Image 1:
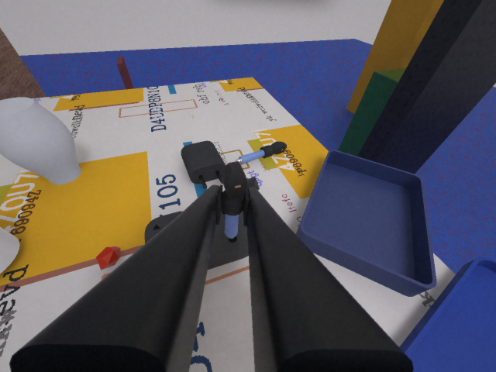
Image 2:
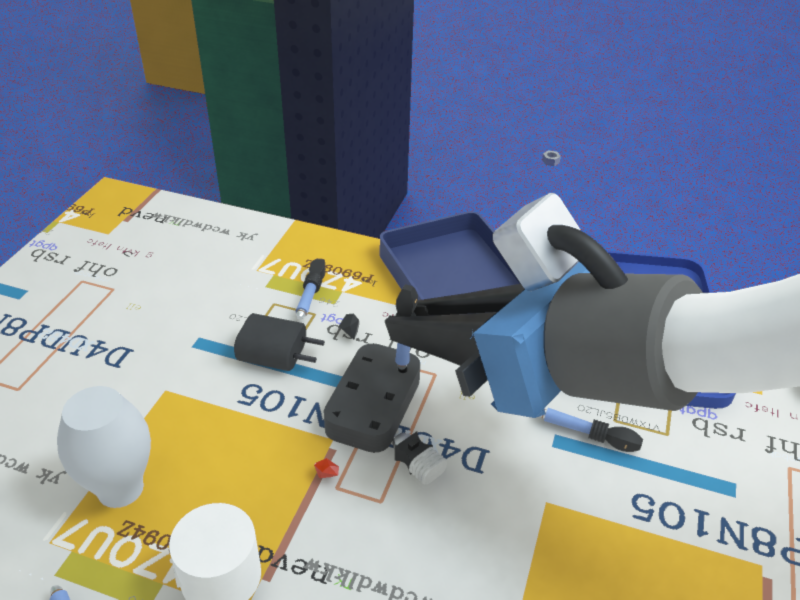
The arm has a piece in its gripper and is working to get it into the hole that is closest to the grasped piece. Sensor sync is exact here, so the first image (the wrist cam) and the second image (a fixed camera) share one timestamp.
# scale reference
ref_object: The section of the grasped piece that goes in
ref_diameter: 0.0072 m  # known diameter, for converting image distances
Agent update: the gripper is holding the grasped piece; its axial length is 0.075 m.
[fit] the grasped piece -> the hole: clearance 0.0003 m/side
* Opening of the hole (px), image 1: x=232, y=238
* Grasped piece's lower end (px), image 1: x=230, y=236
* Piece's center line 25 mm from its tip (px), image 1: x=231, y=218
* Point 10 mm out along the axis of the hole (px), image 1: x=232, y=231
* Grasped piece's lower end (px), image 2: x=401, y=367
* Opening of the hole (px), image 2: x=402, y=369
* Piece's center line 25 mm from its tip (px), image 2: x=403, y=342
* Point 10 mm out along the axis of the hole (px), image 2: x=403, y=359
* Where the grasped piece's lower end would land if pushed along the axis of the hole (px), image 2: x=401, y=370
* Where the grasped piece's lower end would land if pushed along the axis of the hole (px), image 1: x=230, y=238
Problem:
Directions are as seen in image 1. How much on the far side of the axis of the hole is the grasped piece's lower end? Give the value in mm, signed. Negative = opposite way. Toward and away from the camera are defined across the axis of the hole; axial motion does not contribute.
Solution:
0.1
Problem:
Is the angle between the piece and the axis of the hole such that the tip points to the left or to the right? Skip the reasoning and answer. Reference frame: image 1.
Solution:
Left
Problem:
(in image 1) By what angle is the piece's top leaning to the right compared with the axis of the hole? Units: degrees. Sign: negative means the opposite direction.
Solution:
2.7
